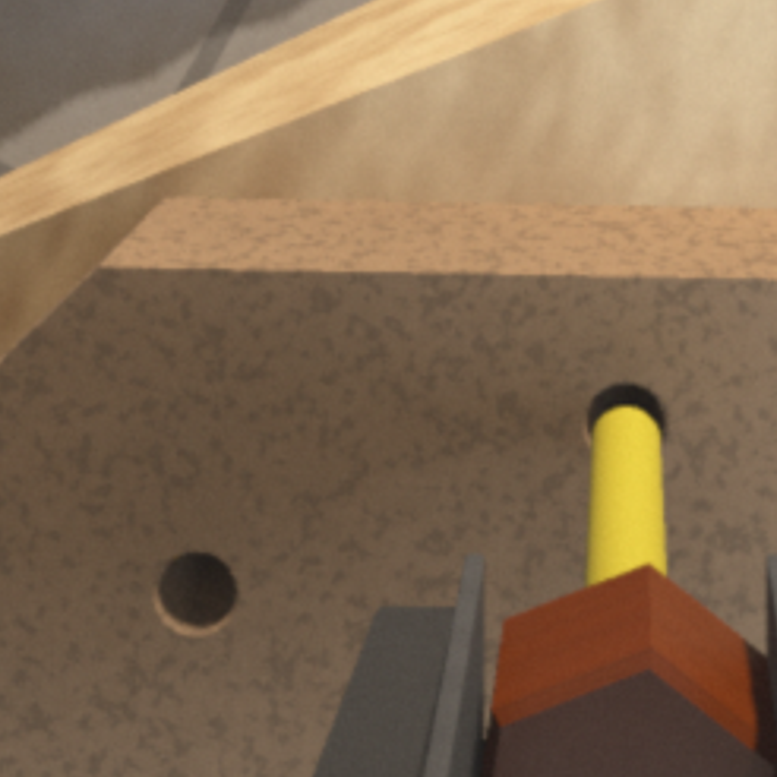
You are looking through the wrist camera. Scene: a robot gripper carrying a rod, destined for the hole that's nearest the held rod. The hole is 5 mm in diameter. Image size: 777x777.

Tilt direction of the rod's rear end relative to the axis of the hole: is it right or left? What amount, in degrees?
0 deg
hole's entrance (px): (625, 424)
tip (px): (625, 442)
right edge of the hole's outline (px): (664, 424)
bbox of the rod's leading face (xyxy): [591, 407, 660, 476]
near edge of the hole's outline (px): (625, 385)
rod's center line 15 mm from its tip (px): (625, 585)
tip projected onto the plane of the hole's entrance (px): (625, 424)
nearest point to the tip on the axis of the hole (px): (625, 442)
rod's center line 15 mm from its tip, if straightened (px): (625, 585)
